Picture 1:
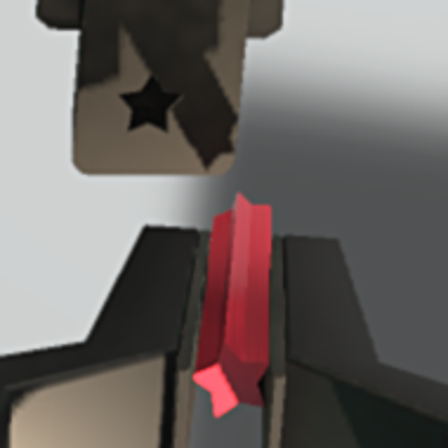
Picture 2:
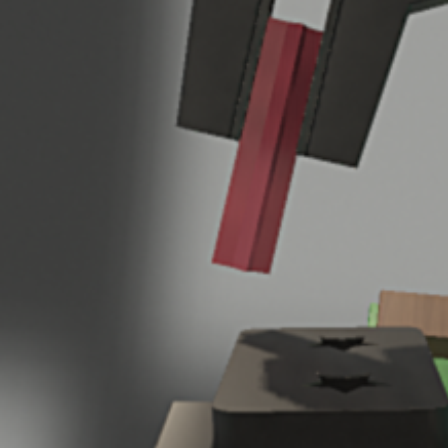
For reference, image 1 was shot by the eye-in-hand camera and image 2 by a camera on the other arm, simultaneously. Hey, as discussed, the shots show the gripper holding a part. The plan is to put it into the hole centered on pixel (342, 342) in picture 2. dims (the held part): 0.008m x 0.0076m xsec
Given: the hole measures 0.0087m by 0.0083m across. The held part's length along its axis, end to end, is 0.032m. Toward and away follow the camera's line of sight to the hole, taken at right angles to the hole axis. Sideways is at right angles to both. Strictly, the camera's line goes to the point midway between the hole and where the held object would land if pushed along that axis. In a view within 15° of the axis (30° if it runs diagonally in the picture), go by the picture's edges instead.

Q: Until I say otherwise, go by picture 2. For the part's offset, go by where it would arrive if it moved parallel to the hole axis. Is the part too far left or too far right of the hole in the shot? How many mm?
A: Left, 13 mm
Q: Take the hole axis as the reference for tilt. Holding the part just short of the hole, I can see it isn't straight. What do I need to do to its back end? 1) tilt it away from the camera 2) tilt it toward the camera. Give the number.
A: 2
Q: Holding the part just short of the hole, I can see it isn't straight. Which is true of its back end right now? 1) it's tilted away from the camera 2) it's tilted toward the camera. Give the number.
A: 1
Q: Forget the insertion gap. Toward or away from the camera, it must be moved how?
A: Toward the camera
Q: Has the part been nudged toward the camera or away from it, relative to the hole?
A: Away from it
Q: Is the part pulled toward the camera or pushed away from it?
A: pushed
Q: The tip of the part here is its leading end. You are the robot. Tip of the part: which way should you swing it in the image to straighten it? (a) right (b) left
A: a
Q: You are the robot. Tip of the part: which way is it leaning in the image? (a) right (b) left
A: b
